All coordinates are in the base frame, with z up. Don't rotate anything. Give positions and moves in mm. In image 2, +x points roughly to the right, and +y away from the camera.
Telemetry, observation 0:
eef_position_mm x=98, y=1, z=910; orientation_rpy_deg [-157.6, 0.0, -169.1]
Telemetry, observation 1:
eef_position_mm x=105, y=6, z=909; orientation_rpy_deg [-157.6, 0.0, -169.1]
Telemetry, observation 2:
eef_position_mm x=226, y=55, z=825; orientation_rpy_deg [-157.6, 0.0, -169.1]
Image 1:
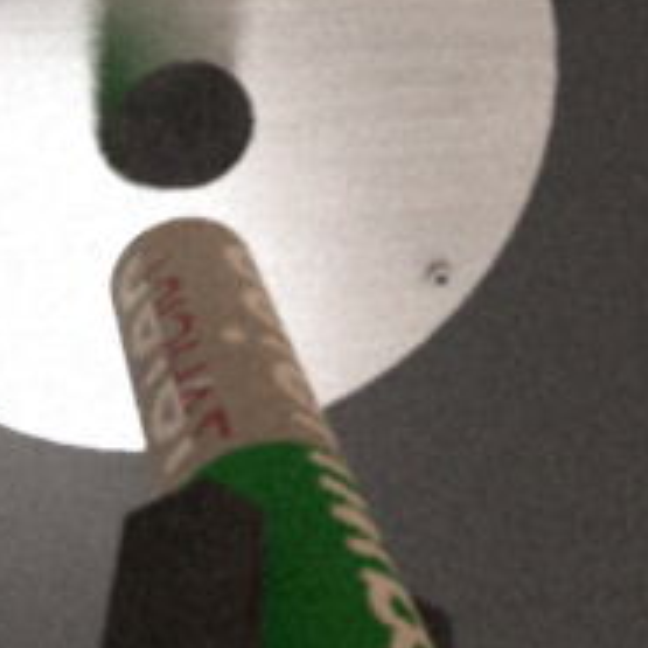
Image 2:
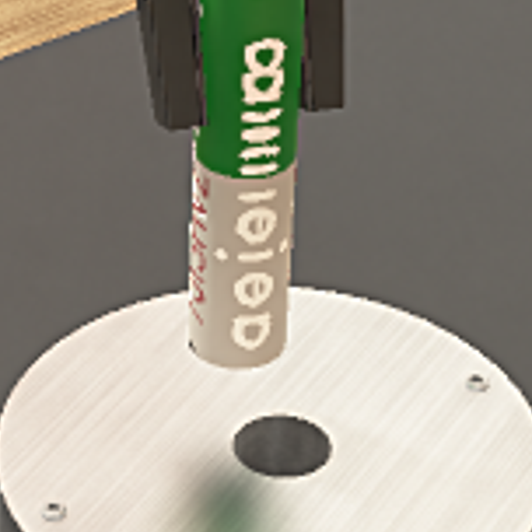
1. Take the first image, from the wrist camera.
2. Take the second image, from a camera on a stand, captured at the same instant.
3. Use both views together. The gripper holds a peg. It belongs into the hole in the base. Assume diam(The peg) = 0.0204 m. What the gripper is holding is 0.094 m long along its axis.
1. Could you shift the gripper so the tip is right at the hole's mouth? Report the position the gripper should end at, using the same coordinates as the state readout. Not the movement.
x=235, y=44, z=805

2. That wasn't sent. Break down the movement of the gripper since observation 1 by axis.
x=121, y=49, z=-84

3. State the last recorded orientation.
[-157.6, 0.0, -169.1]

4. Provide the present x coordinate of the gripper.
226 mm
